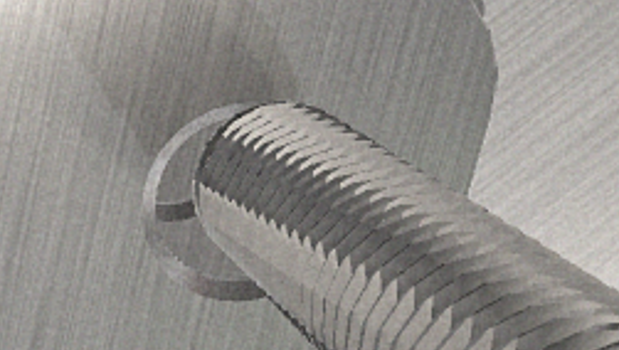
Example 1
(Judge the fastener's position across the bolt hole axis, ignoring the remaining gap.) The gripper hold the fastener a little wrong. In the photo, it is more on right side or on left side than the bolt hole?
Right side

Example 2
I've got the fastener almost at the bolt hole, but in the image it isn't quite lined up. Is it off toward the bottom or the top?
top

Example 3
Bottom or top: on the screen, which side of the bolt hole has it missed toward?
top
